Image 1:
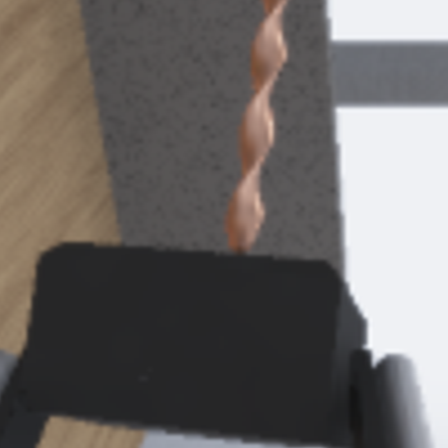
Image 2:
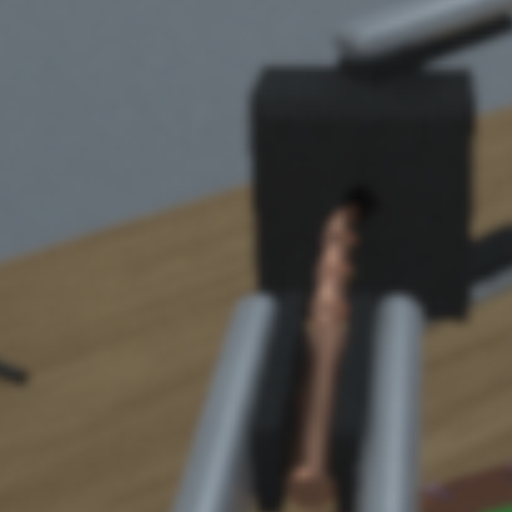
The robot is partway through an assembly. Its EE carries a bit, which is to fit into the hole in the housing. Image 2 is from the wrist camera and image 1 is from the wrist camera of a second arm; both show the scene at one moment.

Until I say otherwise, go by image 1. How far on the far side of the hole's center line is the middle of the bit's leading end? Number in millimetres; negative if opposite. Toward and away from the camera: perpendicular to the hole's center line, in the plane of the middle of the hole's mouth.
2

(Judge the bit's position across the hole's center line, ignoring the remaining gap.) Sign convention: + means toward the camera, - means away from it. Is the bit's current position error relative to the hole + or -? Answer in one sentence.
The error is -.

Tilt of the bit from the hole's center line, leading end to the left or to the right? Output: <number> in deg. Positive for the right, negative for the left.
-1

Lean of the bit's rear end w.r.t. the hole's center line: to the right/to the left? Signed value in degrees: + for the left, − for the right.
-1
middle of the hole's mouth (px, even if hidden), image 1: (238, 276)
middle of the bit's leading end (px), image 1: (239, 249)
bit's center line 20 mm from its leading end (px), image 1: (261, 94)
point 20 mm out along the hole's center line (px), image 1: (257, 116)
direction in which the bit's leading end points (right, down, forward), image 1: [-0.13, 0.98, -0.12]
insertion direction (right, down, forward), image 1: [-0.11, 0.98, -0.14]
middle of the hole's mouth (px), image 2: (359, 204)
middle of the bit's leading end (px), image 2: (344, 218)
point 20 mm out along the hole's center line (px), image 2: (351, 262)
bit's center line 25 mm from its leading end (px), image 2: (334, 293)
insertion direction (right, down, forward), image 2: [-0.01, -0.42, 0.91]
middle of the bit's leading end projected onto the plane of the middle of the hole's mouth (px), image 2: (345, 208)
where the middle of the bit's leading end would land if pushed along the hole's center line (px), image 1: (236, 278)

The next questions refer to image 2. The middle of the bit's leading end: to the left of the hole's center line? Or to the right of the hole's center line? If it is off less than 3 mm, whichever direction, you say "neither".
neither

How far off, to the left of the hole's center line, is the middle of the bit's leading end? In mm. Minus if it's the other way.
2
